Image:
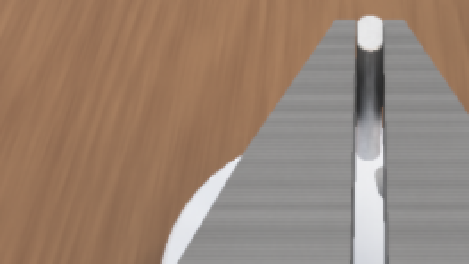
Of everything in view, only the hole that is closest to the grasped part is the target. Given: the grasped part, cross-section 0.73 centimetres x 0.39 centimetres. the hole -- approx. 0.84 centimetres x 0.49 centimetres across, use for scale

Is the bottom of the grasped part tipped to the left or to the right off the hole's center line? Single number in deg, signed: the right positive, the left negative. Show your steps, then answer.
Bottom at (368, 144)
20 mm back along its center line: (369, 52)
If it were straight, that would be at (368, 48)
The difference has a component of 1.7 px to the right
At about 6.92 px/mm, that's 1.7 / 6.92 = 0.2 mm
Its rear end leans asin(0.2 / 20) = 1° that way, so its bottom points to the left
=> -1
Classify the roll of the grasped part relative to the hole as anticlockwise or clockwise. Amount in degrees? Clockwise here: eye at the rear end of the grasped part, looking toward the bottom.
clockwise, 9 degrees
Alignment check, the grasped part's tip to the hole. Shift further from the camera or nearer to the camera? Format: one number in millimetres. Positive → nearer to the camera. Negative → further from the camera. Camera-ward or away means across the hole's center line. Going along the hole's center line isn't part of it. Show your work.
Bottom at (368, 144), hole at (390, 182)
Gap along the axis ≈ 12.1 mm
Pushed straight in, it lands at (368, 194)
Its miss has a component of 12.6 px nearer to the camera
Scale that way ≈ 4.49 px/mm
Offset = 12.6 / 4.49 = 2.8 mm
=> -2.8
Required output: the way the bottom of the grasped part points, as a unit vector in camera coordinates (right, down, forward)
[-0.02, 0.72, 0.69]
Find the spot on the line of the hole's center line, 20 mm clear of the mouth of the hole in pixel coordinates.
(392, 96)
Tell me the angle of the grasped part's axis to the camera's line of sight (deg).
42 degrees
